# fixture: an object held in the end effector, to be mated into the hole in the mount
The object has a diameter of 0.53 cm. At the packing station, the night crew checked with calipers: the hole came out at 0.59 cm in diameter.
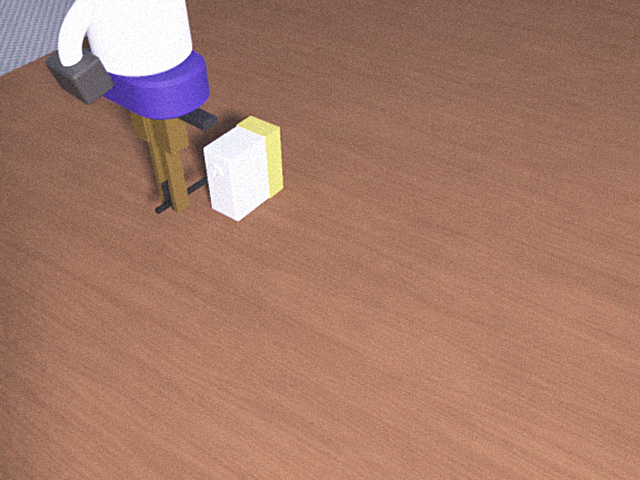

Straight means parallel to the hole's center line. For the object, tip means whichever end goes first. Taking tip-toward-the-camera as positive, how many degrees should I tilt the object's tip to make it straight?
-4 degrees
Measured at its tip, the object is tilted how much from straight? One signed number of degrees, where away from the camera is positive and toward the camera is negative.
-4°
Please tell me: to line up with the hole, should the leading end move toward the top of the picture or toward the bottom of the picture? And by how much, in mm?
Up, 0.6 mm
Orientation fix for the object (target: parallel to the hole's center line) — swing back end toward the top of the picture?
No
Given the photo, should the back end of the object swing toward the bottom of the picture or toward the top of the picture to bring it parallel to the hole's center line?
Down
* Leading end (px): x=206, y=179
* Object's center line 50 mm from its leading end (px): x=159, y=209
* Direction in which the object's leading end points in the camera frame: [0.65, -0.52, 0.56]
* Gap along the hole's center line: 10.9 mm
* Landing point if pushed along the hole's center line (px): x=215, y=173
